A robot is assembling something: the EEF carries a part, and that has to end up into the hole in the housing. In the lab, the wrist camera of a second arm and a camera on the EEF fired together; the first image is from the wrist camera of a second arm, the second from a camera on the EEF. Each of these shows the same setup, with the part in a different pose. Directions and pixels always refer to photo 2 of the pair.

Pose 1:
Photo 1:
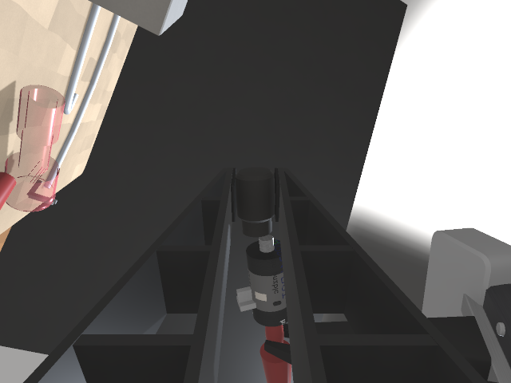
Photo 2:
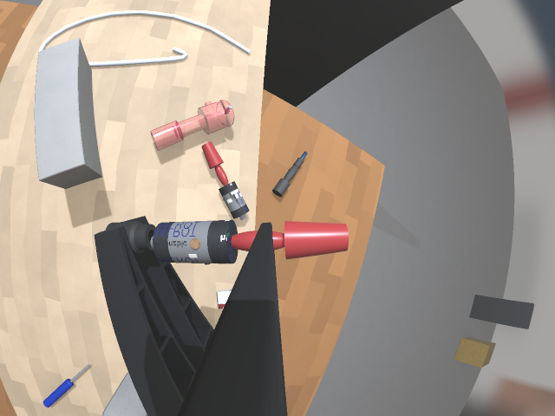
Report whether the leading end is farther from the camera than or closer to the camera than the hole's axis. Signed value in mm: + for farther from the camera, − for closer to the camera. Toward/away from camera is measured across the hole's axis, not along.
-2.9
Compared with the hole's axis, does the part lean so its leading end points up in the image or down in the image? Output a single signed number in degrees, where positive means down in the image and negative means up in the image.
-1
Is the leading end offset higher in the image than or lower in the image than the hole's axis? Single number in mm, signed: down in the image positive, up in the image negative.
2.1

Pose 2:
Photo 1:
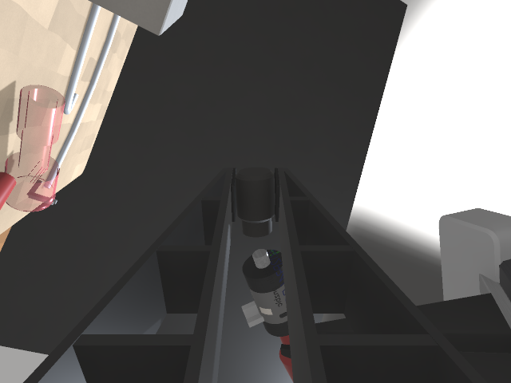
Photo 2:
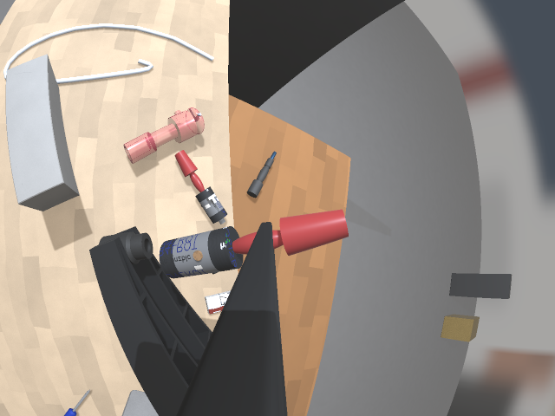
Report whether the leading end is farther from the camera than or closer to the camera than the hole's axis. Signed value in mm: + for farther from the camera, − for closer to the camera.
1.6
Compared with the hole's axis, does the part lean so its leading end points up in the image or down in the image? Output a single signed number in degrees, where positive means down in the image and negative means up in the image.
2
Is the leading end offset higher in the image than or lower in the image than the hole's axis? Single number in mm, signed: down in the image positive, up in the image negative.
7.6
